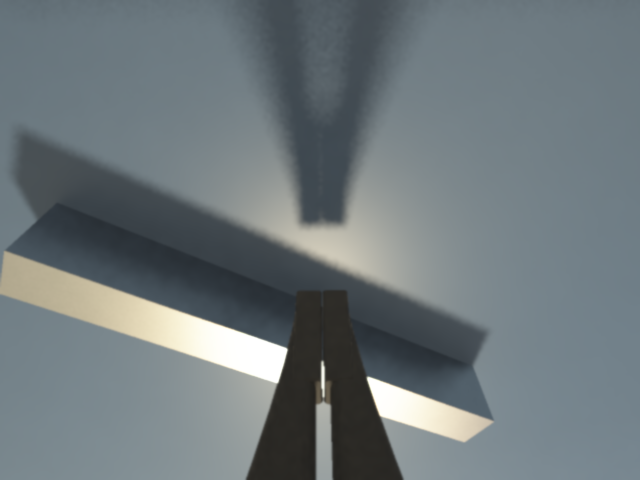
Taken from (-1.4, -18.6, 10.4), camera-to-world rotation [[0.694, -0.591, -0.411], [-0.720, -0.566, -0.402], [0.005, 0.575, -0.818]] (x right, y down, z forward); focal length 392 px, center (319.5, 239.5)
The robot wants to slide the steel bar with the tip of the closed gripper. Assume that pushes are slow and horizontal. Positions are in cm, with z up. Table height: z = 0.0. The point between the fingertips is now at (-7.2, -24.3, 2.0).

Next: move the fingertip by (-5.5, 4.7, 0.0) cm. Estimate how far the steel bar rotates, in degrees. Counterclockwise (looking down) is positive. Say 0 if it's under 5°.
15

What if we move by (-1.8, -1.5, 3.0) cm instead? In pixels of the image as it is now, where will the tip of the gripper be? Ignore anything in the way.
(315, 447)

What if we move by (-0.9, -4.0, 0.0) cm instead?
(387, 374)
